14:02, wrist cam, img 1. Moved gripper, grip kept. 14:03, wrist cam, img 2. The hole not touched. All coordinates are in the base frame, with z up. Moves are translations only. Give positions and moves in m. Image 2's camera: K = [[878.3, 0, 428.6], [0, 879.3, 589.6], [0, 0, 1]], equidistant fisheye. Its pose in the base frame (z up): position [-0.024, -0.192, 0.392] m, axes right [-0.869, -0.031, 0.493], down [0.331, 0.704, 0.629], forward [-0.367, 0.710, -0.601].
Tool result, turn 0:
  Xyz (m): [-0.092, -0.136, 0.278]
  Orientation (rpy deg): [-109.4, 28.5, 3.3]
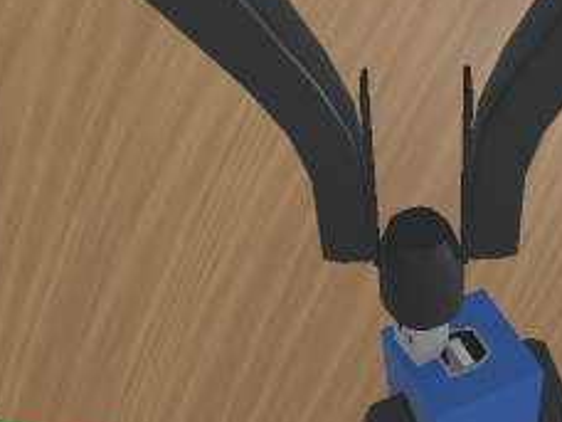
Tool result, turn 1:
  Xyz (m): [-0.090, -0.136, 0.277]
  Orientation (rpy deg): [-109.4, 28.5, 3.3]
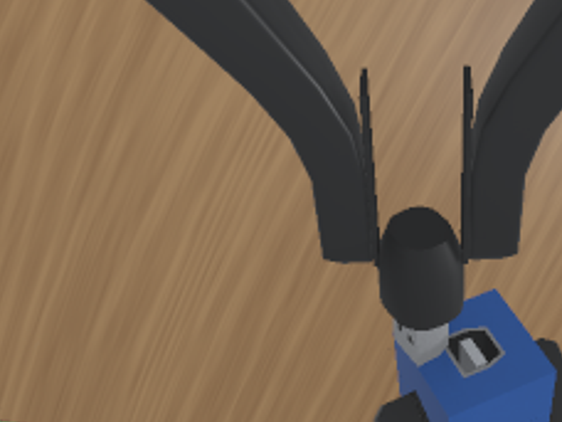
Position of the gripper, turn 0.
[-0.092, -0.136, 0.278]
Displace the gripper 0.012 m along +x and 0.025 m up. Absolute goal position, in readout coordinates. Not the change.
[-0.078, -0.136, 0.302]
